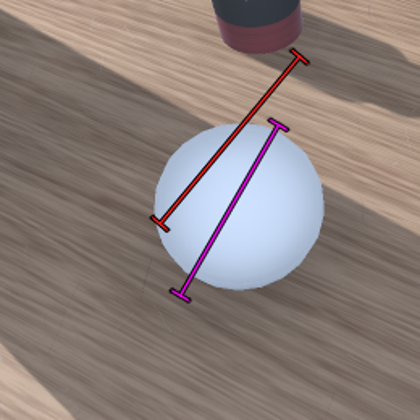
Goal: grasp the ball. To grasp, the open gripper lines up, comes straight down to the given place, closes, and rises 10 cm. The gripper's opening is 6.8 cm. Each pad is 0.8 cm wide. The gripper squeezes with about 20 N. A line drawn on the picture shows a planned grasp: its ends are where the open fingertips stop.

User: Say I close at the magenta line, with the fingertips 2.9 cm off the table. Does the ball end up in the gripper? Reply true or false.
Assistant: true
